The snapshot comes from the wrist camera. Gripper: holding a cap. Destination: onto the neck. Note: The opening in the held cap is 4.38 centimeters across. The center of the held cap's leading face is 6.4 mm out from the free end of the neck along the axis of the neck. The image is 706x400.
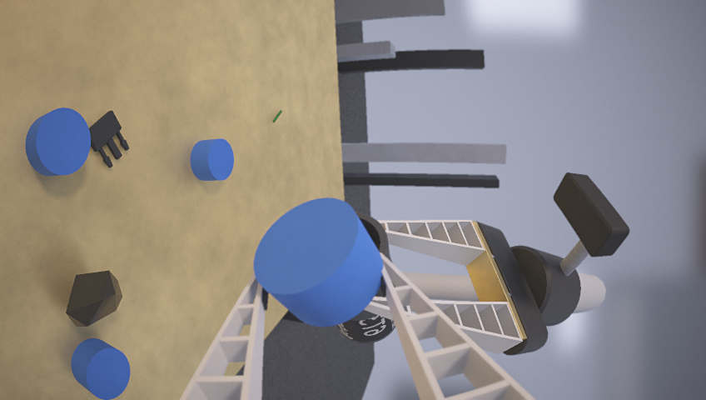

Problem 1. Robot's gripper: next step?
Swing the cap's back end 12° right and 10° closer to the camera, pivoting on its leading end. Shift the cap 1.1 cm right and 2.0 cm farther from the camera. Then push it straight on.
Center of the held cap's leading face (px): (333, 279)
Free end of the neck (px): (345, 244)
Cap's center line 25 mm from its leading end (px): (305, 245)
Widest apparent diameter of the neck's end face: 82 px
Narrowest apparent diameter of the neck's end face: 67 px
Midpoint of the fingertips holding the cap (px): (320, 265)
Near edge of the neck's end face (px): (358, 277)
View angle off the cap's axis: 43°
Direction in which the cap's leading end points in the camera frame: [0.40, 0.68, 0.61]
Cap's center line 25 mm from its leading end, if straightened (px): (320, 248)
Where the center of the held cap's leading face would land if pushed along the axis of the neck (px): (336, 285)
